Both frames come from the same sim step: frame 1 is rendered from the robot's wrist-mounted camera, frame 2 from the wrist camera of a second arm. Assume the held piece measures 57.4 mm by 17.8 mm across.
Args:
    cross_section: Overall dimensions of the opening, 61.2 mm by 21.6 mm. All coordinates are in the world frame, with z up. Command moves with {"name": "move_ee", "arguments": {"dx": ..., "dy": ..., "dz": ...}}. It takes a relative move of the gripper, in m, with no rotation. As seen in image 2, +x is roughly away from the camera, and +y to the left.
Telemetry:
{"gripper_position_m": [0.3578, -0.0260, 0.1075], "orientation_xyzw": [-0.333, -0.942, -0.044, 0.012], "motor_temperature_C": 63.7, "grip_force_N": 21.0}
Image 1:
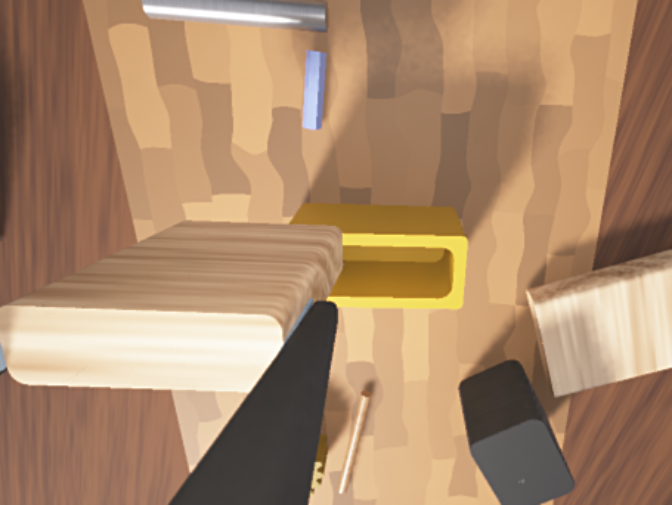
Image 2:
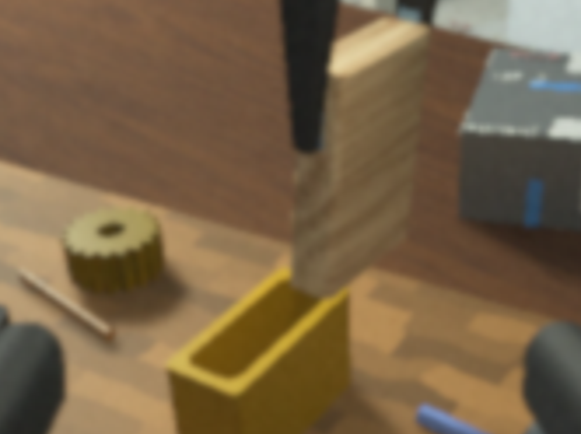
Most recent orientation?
[-0.333, -0.942, -0.044, 0.012]
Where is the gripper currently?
[0.3578, -0.0260, 0.1075]
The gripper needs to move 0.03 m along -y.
{"name": "move_ee", "arguments": {"dx": 0.0000, "dy": -0.0300, "dz": 0.0000}}
